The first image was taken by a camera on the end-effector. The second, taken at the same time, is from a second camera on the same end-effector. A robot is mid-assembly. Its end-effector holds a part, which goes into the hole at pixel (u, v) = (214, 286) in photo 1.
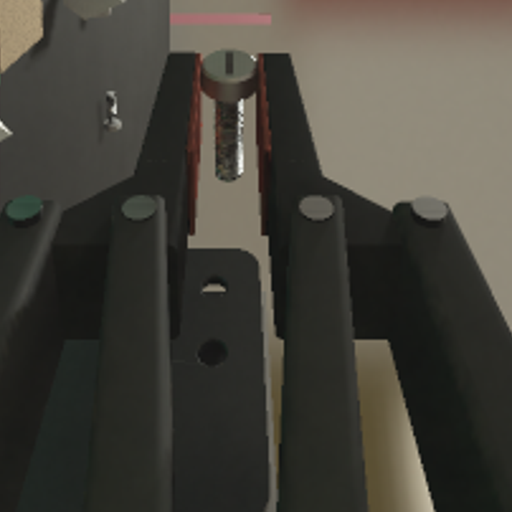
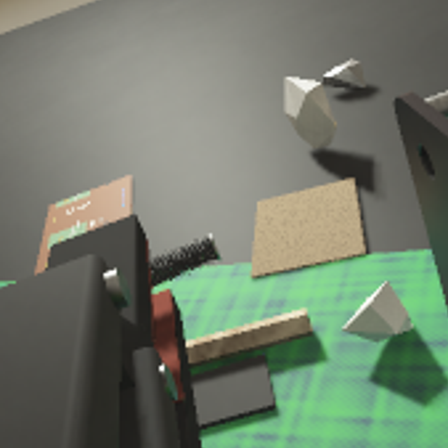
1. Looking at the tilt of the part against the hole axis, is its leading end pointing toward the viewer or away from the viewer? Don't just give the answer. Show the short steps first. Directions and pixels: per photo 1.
If it were straight, the part would be seen about 51° from end-on
It's seen about 47° from end-on
Its rear end leans 51 - 47 = 4° toward the viewer, so its leading end points away from the viewer
=> Away

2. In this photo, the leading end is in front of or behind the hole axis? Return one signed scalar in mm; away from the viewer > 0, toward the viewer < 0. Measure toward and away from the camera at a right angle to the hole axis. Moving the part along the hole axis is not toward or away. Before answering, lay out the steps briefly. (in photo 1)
Photo 1: leading end at (228, 173), hole at (214, 286)
Photo 2: leading end at (216, 246), hole at (426, 162)
Let g be the gap along the axis, d the offset away from photo 1's camera, and s the offset to the right in photo 1
s ≈ 3.4 mm
In photo 1 it looks 22.5 mm out along the axis: 0.68 g + 0.74 d - 0.01 s = 22.5
In photo 2 it looks 40.0 mm out along the axis: 0.97 g + 0.21 d - 0.11 s = 40.0
Solving: g = 43.7 mm, d = -9.7 mm
=> -9.7

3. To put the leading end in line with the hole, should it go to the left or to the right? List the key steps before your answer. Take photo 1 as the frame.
Leading end at (228, 173), hole at (214, 286)
Gap along the axis ≈ 43.6 mm
Pushed straight in, it lands at (227, 317)
Its miss has a component of 13.7 px to the right
Scale that way ≈ 4.01 px/mm
Offset = 13.7 / 4.01 = 3.4 mm
=> Left
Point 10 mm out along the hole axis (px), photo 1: (213, 257)
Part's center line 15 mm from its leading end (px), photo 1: (229, 118)
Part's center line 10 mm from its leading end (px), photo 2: (167, 266)
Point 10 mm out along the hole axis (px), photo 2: (376, 180)
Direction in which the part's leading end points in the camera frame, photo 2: [0.92, -0.38, -0.08]
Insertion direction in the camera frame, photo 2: [0.92, -0.35, -0.14]
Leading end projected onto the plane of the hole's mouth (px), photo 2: (442, 165)

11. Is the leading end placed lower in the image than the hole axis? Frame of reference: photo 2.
Yes
